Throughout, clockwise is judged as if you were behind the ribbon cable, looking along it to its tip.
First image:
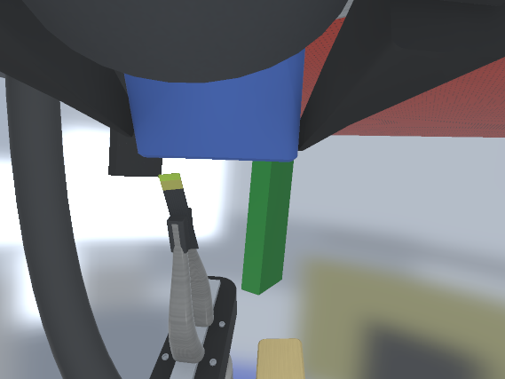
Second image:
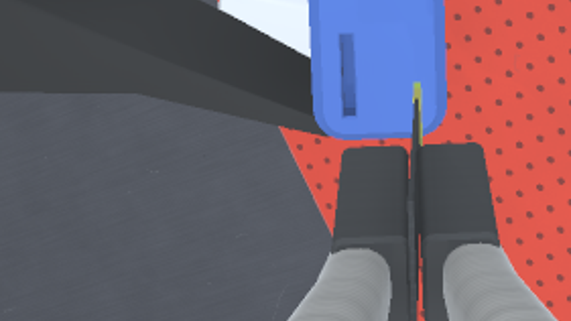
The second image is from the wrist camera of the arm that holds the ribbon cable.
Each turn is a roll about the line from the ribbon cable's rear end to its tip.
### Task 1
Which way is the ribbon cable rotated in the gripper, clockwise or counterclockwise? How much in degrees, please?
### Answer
0 degrees
